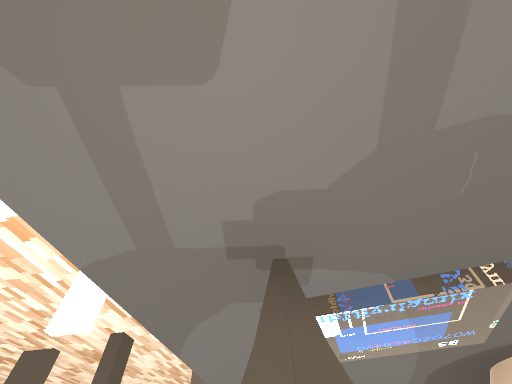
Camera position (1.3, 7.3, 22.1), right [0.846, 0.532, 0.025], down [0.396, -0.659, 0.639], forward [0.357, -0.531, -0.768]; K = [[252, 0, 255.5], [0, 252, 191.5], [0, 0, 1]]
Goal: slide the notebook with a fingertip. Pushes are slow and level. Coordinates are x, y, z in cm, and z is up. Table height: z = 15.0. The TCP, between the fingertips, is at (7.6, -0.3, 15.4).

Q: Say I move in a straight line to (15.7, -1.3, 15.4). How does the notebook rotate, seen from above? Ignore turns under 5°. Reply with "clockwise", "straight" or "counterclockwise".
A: clockwise
